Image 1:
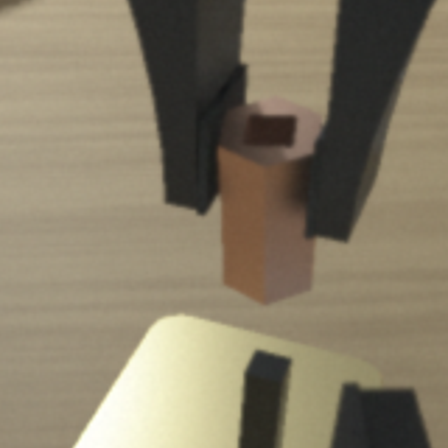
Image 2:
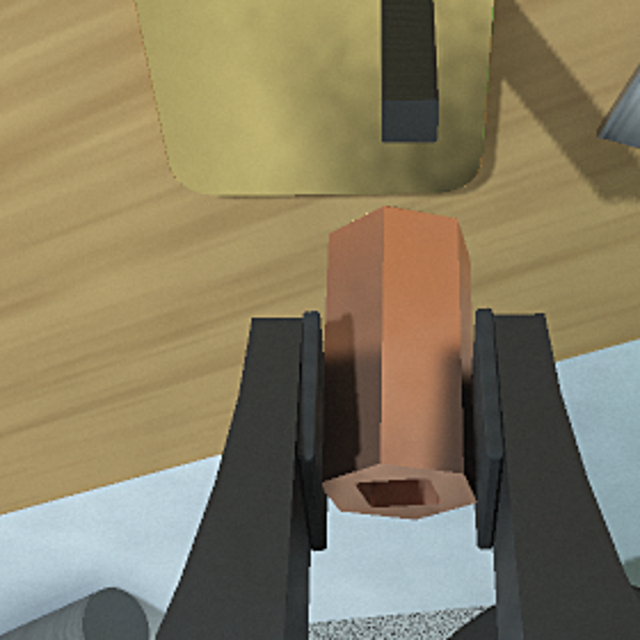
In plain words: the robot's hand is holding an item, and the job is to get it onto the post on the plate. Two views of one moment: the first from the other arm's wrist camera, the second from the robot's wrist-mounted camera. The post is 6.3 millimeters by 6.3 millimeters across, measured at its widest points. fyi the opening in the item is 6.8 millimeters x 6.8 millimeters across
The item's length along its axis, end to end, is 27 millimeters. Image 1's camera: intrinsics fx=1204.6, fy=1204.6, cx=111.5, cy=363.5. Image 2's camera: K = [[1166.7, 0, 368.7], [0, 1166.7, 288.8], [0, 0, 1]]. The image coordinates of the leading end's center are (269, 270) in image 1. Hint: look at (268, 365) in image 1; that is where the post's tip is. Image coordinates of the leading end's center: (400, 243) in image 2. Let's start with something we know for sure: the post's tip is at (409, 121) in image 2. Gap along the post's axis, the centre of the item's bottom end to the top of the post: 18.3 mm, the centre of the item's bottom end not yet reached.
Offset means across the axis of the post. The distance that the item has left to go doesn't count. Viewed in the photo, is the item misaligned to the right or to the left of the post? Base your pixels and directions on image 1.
Left
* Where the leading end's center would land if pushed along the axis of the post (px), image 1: (260, 363)
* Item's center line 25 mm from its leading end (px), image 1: (270, 139)
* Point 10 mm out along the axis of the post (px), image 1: (273, 316)
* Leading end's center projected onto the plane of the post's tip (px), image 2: (398, 121)
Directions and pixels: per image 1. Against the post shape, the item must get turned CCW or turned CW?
CW
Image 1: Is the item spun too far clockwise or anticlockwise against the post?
anticlockwise
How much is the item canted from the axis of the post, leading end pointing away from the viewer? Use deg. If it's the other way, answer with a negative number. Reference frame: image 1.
9.6
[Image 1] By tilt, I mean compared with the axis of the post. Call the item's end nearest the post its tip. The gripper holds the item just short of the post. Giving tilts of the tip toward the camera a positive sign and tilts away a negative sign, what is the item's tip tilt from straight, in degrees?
-9.6°
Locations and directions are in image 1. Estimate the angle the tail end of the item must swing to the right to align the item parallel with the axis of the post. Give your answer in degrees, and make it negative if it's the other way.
3.4
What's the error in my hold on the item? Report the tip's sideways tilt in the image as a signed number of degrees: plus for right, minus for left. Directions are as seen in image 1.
3.4°
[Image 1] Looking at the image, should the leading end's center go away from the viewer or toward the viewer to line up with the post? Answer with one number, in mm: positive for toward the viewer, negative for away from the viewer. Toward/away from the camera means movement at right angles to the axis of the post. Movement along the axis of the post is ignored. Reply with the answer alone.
0.3
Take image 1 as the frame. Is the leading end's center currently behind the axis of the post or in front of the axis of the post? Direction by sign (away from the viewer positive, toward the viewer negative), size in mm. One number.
0.3
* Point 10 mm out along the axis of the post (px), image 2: (411, 185)
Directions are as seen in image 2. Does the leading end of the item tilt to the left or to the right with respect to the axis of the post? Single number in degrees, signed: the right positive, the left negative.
1.3
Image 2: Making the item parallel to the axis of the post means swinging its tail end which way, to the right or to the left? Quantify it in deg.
Right, 1.3°
